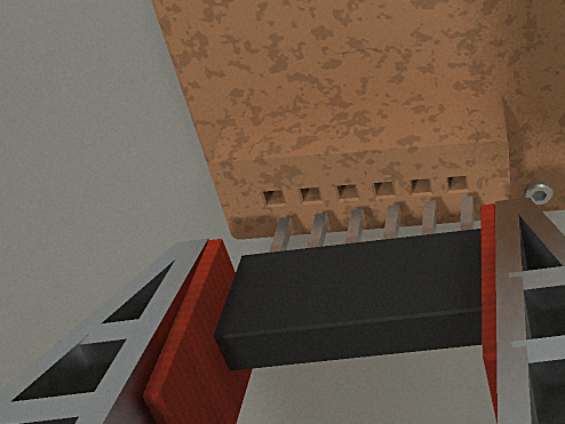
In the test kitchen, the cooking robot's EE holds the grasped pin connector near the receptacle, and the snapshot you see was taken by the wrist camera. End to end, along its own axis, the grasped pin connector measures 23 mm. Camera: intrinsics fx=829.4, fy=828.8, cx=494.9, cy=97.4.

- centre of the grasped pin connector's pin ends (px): [376, 211]
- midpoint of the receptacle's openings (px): [365, 191]
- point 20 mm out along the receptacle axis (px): [355, 307]
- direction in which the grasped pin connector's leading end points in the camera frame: [-0.01, -0.54, 0.84]
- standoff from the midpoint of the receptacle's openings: 2.2 mm
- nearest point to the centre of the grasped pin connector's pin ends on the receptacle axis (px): [364, 202]
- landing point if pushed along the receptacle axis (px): [377, 200]
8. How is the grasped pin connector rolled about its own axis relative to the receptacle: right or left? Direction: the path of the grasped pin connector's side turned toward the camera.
left
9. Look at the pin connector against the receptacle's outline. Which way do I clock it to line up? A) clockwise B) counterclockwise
A
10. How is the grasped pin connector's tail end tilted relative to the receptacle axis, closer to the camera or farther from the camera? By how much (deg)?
closer, 4 degrees
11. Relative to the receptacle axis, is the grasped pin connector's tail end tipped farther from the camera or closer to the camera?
closer
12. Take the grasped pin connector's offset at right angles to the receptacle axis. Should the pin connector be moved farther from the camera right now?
No
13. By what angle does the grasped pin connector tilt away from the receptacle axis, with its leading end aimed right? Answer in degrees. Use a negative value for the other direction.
4
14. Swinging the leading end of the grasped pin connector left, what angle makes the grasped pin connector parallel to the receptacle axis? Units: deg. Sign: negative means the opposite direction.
4
